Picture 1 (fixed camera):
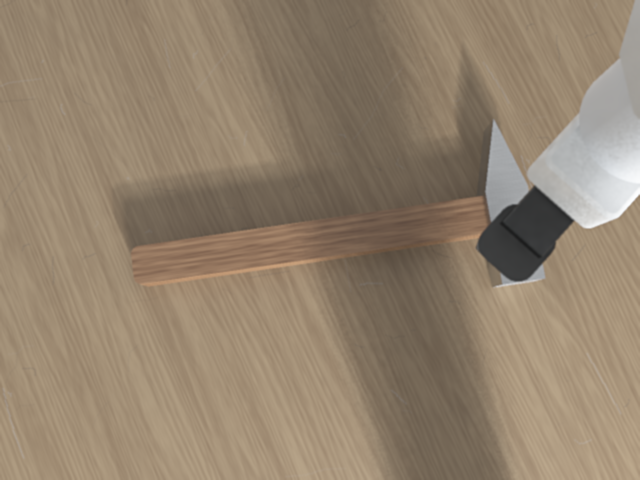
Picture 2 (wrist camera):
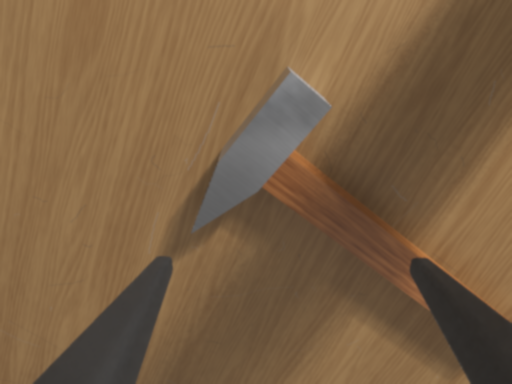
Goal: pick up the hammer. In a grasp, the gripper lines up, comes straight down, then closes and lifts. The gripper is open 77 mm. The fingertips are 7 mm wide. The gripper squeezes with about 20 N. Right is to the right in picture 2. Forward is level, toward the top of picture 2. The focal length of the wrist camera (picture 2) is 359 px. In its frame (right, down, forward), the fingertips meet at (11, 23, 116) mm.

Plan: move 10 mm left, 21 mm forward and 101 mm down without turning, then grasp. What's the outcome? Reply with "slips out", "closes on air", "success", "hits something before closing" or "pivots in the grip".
pivots in the grip

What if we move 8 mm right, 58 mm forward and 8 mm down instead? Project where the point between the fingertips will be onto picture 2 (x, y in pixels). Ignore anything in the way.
(326, 73)

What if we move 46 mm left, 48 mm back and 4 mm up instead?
(161, 378)

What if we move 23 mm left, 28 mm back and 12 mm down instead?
(225, 306)
